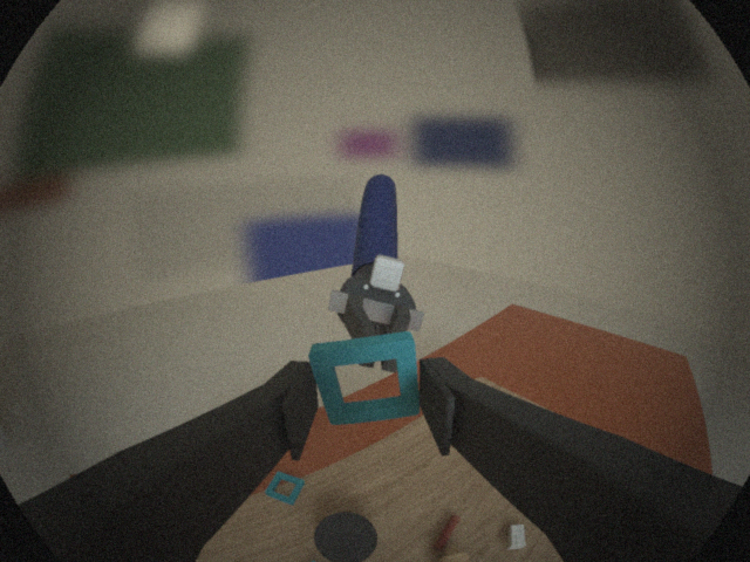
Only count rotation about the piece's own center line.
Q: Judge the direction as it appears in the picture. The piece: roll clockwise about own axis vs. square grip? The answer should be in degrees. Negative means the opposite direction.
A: -7
